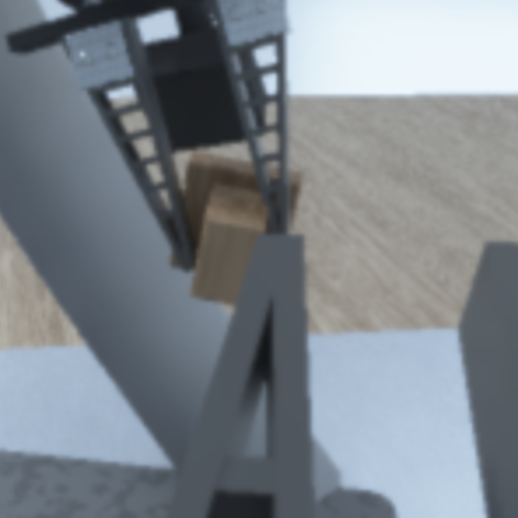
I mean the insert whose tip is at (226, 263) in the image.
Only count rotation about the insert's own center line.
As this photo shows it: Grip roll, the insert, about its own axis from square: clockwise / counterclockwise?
clockwise
